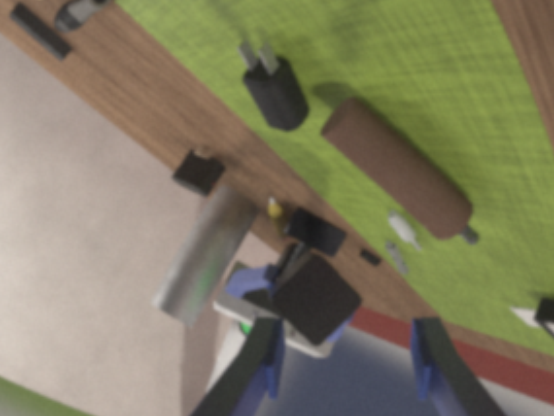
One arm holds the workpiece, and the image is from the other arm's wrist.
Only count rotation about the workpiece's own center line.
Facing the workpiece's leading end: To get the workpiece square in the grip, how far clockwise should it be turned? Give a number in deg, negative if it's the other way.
-19
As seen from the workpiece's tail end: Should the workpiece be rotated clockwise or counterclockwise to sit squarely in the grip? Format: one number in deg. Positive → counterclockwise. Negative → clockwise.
-19
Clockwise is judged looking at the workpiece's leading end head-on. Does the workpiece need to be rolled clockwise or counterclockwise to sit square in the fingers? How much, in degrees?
Counterclockwise, 19 deg
